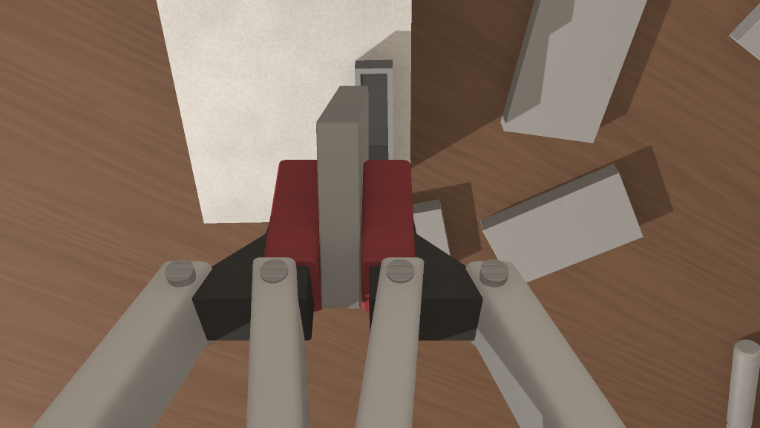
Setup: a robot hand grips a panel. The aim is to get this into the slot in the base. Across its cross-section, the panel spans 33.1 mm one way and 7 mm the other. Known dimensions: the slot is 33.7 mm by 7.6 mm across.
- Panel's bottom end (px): (354, 152)
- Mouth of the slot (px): (375, 128)
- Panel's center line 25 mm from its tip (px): (349, 176)
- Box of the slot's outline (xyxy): [360, 73, 388, 177]
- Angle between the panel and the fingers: 29.2°
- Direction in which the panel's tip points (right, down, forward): [0.01, -0.30, 0.95]
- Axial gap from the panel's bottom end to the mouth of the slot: 2.8 cm
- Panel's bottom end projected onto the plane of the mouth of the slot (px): (358, 107)
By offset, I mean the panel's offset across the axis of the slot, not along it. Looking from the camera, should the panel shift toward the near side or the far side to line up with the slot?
Far side
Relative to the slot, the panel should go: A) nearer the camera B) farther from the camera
B
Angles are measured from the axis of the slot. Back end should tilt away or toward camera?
away
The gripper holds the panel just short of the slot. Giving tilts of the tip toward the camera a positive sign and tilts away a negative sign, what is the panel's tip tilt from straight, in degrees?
-15.8°
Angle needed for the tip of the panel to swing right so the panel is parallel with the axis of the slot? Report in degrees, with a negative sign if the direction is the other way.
-1.3
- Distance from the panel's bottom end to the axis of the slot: 0.8 cm
